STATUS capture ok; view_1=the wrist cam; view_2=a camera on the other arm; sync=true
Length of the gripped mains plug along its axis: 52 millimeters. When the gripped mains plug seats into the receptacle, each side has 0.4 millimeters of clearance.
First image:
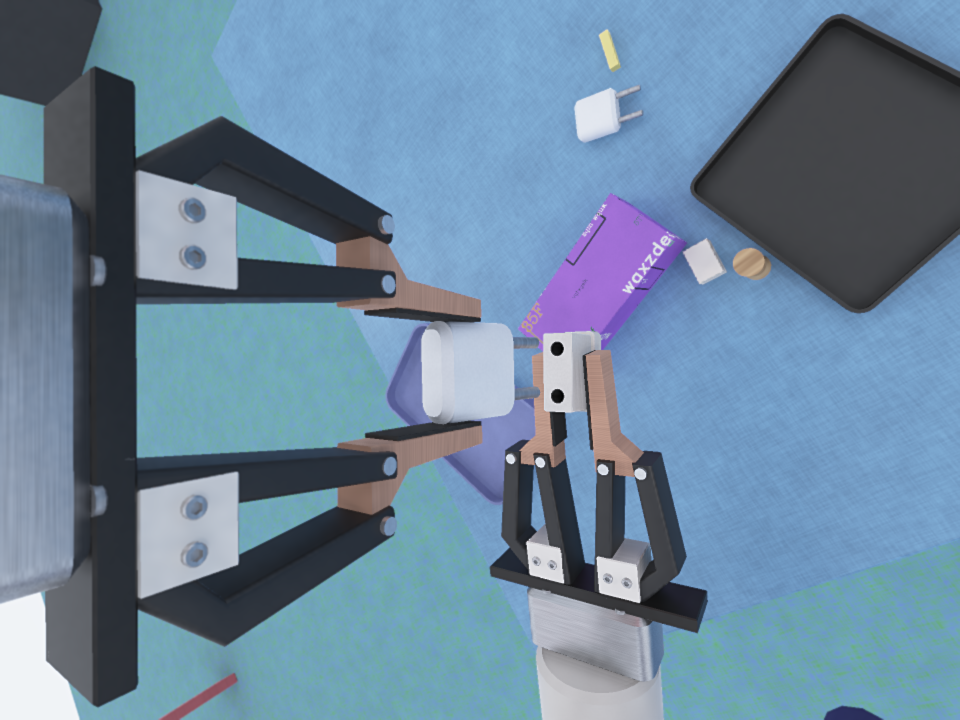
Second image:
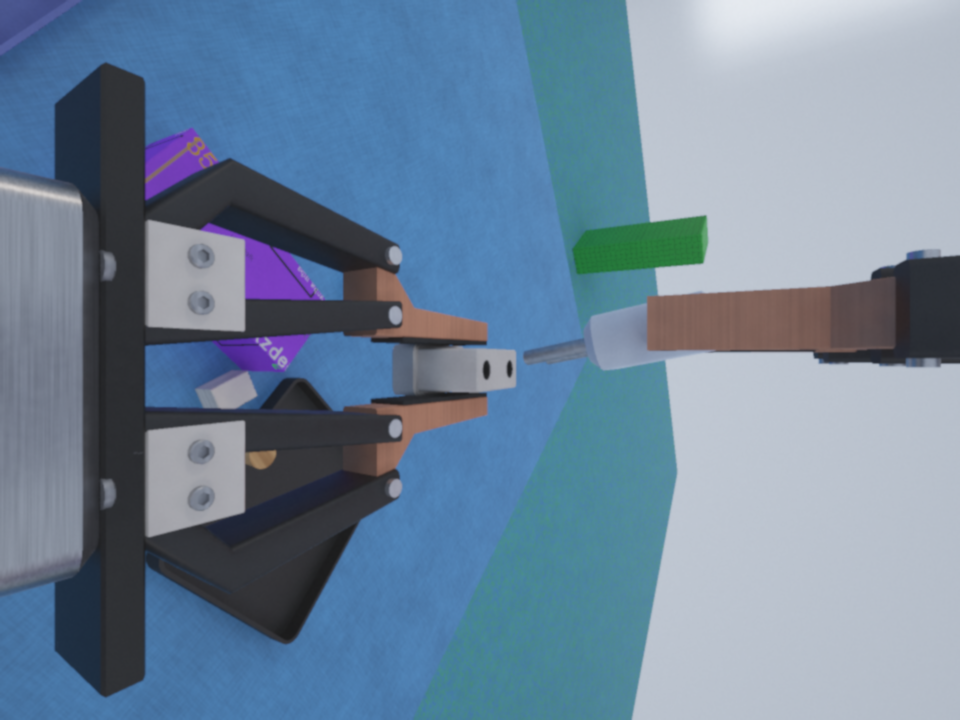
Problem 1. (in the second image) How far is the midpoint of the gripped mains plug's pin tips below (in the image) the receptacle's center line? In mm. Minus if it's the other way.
-3.5
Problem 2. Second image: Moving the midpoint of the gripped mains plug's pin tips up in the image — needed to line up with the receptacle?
No
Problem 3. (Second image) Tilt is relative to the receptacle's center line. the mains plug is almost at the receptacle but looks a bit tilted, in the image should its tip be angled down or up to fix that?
its tip should be angled up.
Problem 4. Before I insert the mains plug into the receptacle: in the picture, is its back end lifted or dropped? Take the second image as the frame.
Lifted
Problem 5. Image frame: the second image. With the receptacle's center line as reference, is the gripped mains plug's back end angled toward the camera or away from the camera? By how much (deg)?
Toward, 1°
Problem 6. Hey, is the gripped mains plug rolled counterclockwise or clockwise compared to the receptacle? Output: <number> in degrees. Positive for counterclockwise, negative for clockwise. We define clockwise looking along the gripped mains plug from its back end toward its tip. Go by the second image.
0
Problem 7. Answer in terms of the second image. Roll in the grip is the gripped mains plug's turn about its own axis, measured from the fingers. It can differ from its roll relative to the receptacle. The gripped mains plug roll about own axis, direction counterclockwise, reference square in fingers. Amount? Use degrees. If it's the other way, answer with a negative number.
0
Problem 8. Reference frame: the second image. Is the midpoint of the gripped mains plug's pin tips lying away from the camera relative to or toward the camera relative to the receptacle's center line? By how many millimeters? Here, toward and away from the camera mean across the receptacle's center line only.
Away, 2.1 mm
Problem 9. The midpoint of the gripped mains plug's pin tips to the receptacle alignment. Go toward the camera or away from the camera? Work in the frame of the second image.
Toward
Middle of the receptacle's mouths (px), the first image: [557, 372]
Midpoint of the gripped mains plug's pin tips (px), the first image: [536, 367]
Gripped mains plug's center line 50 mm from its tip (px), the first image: [436, 372]
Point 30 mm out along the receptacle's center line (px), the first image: [520, 374]
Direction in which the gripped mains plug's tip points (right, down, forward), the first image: [0.71, -0.02, 0.70]
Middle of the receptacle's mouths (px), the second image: [498, 369]
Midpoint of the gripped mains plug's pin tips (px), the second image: [536, 358]
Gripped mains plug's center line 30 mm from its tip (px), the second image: [635, 337]
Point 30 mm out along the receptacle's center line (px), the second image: [595, 370]
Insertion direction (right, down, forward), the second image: [-0.91, 0.00, 0.41]
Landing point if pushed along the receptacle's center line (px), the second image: [501, 358]
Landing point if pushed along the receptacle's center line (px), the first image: [549, 367]
